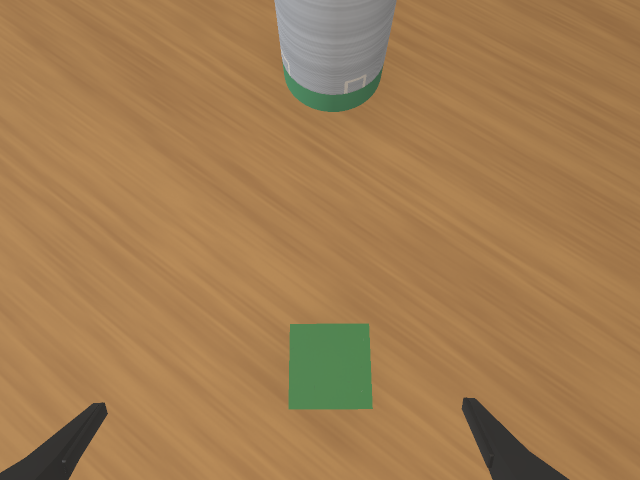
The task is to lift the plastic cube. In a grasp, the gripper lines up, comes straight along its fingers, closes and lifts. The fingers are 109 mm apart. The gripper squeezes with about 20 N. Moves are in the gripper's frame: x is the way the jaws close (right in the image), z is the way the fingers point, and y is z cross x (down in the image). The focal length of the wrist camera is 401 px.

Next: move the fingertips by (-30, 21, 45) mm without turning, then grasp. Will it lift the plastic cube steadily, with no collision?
No.

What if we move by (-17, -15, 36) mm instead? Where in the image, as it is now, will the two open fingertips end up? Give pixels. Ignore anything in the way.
(99, 304) and (388, 300)

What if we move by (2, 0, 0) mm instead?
(112, 407) and (467, 402)

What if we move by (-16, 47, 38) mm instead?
(135, 423) and (384, 419)

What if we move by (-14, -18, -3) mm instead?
(39, 365) and (424, 360)

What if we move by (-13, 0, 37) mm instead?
(119, 336) and (398, 332)

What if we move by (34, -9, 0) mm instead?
(213, 382) and (578, 377)
